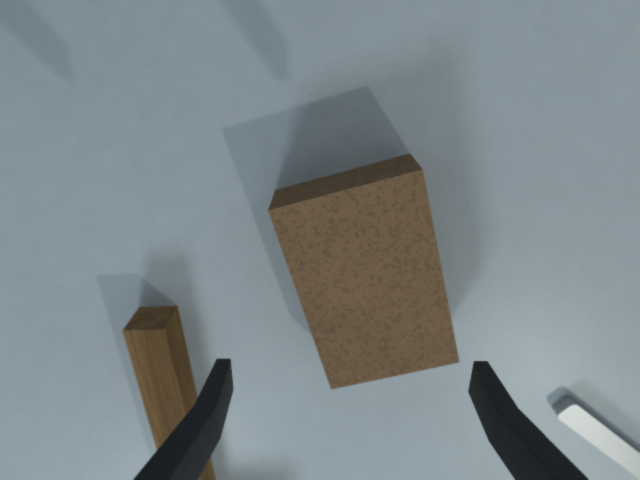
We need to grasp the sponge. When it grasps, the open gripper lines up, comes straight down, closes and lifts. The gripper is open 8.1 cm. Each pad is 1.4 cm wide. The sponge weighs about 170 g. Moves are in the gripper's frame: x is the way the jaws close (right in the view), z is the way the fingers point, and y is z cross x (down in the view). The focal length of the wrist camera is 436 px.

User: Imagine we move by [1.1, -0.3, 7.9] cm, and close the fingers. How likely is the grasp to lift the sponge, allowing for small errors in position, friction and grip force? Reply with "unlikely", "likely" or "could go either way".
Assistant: likely

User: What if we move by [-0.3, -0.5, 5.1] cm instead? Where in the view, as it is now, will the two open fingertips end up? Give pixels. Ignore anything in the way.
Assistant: [246, 286] and [430, 288]
